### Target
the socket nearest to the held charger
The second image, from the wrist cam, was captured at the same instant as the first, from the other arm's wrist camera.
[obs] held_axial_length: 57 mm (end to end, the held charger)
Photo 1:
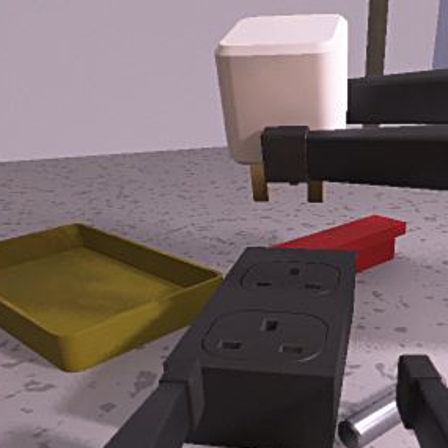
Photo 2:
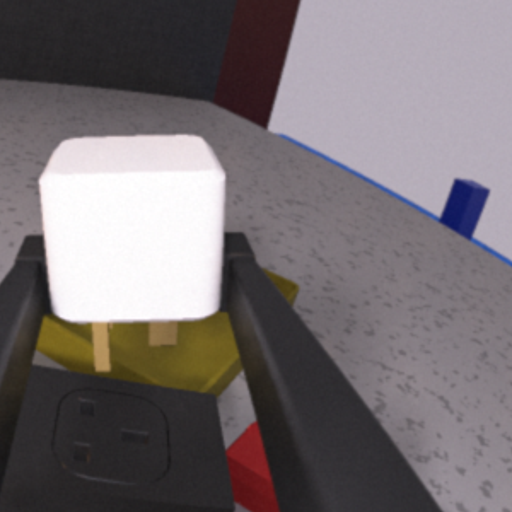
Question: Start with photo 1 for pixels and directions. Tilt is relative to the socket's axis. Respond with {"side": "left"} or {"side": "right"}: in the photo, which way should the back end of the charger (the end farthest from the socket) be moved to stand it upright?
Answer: {"side": "right"}
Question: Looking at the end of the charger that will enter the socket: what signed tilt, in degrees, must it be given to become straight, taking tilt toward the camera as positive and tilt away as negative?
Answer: 12.9°
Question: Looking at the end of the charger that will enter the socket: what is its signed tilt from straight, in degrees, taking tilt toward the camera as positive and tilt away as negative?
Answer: -12.9°
